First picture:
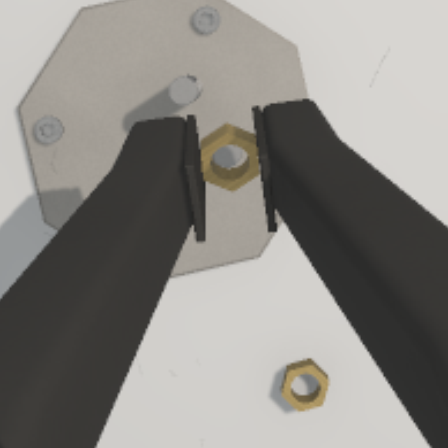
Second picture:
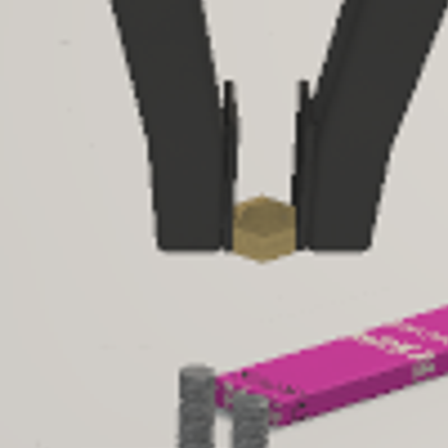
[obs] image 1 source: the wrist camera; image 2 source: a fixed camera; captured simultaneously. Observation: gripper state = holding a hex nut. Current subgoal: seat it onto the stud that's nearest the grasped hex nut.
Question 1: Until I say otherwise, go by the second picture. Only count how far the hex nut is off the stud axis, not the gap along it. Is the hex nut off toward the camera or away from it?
away

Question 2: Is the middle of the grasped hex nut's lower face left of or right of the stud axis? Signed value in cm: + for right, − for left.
0.1

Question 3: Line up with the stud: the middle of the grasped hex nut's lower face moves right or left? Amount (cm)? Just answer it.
Left, 0.1 cm

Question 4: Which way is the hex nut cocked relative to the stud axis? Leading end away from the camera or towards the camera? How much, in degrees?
Away, 18.2 degrees

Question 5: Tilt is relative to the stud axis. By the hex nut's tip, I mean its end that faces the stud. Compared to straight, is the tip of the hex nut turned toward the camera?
No
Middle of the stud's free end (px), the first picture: (227, 153)
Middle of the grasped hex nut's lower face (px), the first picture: (229, 151)
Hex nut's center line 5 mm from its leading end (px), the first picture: (230, 162)
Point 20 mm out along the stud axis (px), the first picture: (225, 164)
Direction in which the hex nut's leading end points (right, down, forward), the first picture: [-0.09, -0.33, 0.94]
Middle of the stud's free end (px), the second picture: (250, 399)
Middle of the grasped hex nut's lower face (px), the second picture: (261, 243)
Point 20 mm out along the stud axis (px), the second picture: (254, 275)
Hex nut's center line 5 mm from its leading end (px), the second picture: (263, 216)
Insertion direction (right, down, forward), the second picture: [0.01, 0.94, 0.35]
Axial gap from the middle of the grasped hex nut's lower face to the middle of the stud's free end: 2.4 cm
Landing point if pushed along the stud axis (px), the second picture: (256, 393)
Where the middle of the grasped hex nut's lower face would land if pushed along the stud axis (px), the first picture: (231, 139)

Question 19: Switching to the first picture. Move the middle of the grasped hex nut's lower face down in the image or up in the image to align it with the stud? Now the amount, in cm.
Down, 0.3 cm

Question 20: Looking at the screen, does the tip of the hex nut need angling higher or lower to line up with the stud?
Lower
